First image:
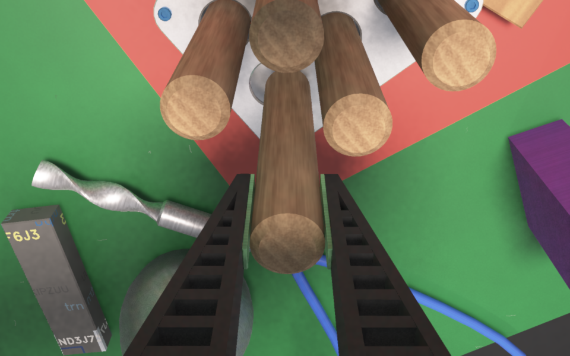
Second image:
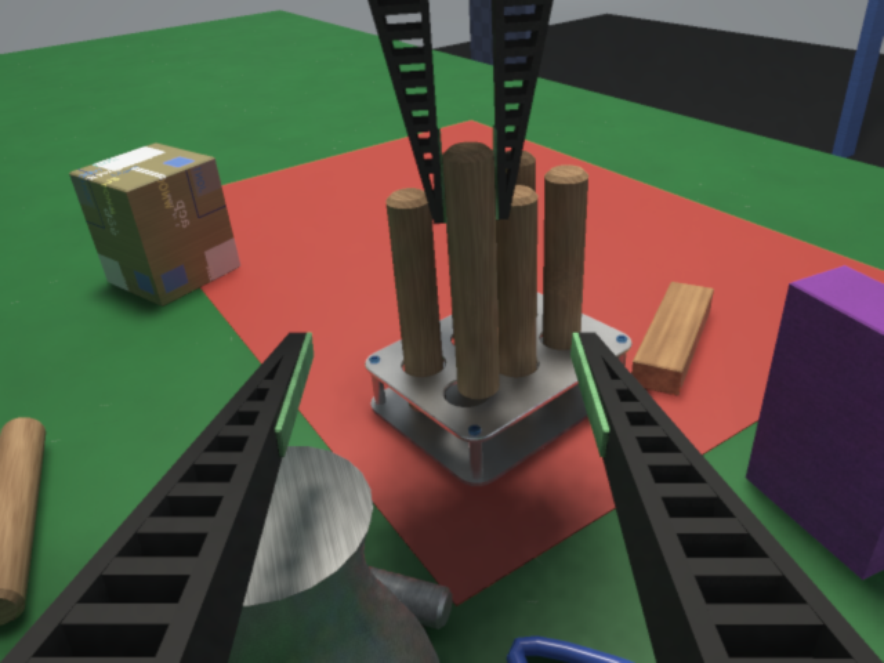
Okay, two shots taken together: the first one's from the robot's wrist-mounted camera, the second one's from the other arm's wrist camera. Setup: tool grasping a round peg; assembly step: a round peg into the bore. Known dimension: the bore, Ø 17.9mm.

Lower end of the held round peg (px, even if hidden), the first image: (287, 87)
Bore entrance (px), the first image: (275, 84)
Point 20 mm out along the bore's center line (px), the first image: (273, 105)
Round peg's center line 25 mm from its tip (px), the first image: (287, 115)
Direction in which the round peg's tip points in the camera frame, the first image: [0.00, -0.50, 0.87]
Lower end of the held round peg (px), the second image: (478, 389)
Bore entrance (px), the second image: (466, 392)
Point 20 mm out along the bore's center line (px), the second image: (464, 349)
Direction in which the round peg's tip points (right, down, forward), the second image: [0.06, 0.84, 0.54]
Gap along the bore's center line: 1.3 mm
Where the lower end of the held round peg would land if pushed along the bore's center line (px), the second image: (478, 392)
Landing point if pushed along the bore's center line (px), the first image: (287, 86)

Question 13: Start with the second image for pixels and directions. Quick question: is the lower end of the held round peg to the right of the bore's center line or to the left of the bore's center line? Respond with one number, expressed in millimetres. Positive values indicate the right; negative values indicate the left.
4.6

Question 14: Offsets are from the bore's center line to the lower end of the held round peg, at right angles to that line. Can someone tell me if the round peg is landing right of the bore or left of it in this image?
It's landing right of it.

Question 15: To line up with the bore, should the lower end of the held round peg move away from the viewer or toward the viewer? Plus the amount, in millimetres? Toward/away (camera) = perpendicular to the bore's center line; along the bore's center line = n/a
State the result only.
0.6 mm away

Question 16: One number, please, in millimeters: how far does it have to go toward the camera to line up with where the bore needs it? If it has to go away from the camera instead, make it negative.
-0.6 mm
